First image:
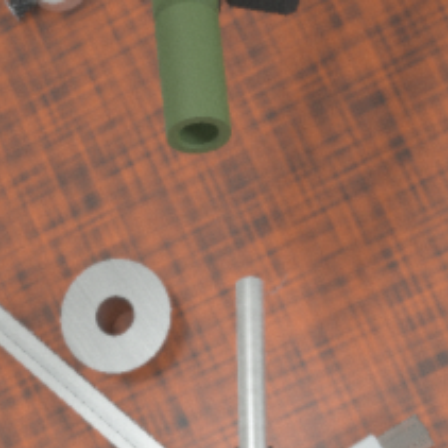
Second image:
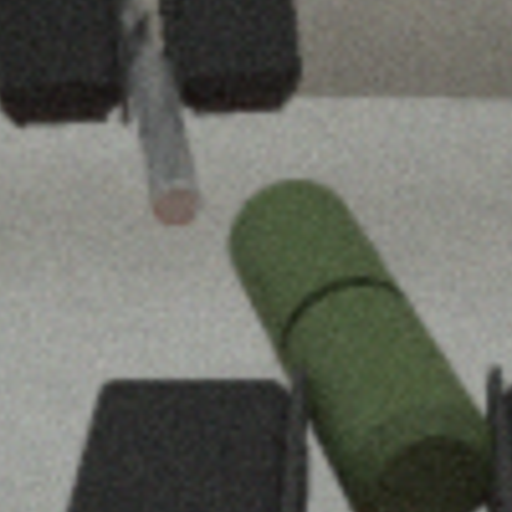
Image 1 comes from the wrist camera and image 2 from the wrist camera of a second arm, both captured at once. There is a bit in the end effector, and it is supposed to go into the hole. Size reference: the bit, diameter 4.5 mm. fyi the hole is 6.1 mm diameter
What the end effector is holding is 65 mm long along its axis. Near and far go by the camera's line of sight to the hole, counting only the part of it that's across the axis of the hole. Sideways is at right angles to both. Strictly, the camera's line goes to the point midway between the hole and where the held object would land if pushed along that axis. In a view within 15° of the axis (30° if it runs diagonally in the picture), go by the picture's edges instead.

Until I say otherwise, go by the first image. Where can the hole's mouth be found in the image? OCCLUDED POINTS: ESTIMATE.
(199, 136)
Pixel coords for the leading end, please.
(249, 280)
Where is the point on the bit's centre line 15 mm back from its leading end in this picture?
(251, 374)
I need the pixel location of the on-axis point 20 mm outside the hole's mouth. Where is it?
(213, 265)
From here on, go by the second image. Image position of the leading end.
(177, 205)
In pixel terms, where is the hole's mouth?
(291, 239)
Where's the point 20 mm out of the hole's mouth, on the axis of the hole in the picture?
(237, 144)
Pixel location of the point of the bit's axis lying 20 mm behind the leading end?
(157, 110)
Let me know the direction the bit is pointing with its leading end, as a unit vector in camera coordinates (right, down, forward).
[0.18, 0.57, -0.80]
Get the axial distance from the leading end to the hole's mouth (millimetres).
20.9
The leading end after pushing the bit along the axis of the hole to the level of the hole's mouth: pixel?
(225, 312)
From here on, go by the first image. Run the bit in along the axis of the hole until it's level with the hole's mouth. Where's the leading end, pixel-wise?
(235, 151)
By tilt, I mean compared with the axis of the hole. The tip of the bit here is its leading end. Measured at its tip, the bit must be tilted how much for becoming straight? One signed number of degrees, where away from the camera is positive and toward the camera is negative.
-3°
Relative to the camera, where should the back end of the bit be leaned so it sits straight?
Away from the camera
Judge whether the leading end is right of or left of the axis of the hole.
Right
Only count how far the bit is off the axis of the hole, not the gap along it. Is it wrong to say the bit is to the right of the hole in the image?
No
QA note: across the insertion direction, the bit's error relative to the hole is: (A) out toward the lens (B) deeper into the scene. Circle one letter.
B
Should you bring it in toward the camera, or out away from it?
In toward the camera
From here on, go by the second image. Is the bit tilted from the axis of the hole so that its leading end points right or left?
Left
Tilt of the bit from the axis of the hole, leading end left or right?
Left
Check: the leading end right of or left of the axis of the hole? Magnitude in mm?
7.1 mm left
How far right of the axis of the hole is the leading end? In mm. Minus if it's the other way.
-7.1
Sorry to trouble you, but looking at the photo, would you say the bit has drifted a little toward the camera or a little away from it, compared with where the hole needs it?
away
